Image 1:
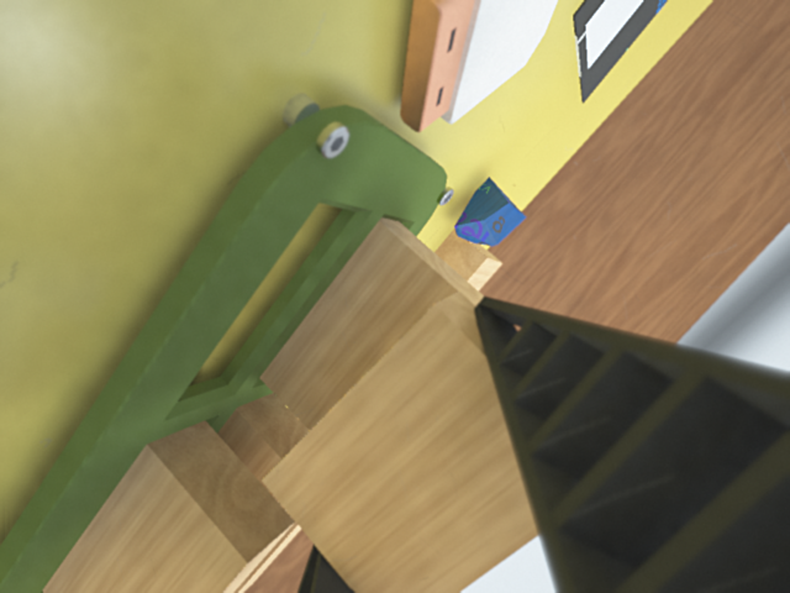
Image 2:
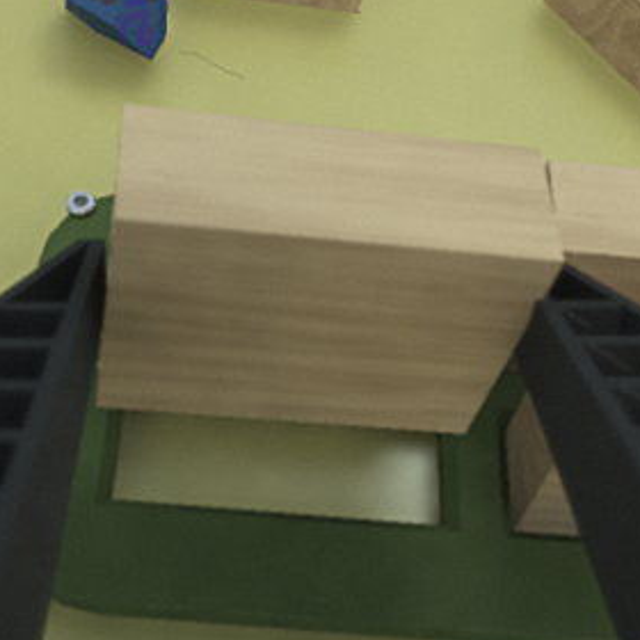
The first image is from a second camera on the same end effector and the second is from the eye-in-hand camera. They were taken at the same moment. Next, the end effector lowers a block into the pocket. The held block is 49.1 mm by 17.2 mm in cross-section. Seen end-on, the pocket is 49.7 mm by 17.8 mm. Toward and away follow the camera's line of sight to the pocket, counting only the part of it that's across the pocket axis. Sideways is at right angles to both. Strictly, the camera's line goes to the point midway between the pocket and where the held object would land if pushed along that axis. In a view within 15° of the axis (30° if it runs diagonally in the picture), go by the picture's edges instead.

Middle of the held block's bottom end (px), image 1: [360, 385]
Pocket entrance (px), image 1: [271, 313]
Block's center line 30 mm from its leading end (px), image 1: [472, 509]
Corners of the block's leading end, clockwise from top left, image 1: [434, 303], [460, 290], [307, 444], [261, 480]
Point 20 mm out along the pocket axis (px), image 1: [341, 383]
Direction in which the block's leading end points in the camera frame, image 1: [-0.68, -0.72, 0.16]
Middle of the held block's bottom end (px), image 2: [282, 366]
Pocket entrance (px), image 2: [281, 452]
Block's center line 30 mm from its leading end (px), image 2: [328, 222]
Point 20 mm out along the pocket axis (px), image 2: [295, 384]
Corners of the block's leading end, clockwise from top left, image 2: [104, 300], [450, 329], [464, 433], [96, 406]
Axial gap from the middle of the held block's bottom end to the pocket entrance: 22.9 mm
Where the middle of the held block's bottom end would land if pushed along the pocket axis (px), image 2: [268, 445]
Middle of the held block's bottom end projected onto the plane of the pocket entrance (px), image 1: [279, 305]
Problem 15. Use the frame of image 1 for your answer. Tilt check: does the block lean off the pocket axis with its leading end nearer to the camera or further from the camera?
Nearer
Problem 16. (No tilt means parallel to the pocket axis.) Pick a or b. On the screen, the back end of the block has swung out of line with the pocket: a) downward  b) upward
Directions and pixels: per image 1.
a
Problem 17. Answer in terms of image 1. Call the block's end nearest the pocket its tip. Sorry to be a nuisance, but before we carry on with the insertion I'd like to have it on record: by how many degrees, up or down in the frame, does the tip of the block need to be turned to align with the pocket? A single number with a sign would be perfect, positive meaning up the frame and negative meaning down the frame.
-3.0°
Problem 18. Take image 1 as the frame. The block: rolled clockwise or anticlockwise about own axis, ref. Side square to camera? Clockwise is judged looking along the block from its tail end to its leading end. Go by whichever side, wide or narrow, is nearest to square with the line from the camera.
Anticlockwise
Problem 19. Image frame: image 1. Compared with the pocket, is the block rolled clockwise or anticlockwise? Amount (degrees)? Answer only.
Anticlockwise, 3.5°
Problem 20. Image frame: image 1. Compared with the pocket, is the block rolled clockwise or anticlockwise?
Anticlockwise
